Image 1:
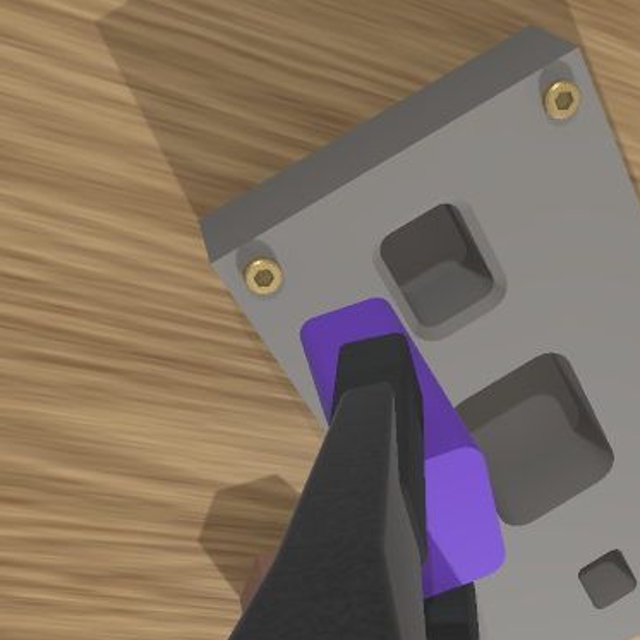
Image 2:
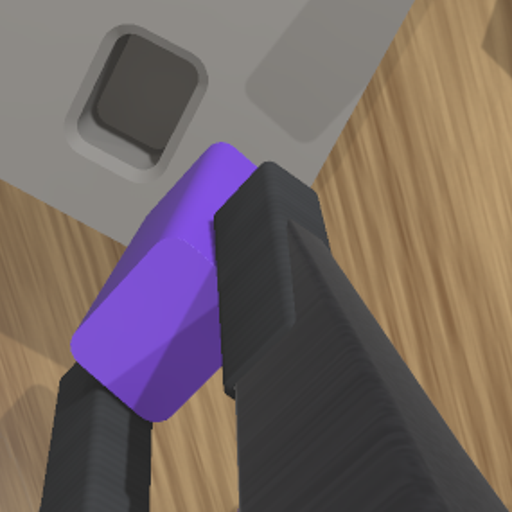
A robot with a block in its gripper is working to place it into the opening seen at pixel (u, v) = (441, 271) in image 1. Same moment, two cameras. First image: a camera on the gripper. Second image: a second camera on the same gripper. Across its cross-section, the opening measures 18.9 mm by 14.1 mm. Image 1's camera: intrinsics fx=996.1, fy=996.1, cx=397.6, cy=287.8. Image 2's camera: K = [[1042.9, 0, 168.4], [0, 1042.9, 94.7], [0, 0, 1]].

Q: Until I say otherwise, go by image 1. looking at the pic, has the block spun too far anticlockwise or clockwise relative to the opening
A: clockwise
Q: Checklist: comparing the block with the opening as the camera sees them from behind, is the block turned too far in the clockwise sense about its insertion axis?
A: Yes
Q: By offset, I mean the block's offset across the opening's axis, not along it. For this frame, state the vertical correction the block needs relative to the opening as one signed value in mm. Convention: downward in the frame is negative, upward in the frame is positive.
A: +5 mm
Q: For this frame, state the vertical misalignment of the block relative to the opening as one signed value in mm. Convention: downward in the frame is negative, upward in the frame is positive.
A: -5 mm
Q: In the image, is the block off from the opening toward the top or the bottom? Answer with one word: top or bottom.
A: bottom
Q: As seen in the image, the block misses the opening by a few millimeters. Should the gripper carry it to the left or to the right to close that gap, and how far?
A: To the right, 18 mm
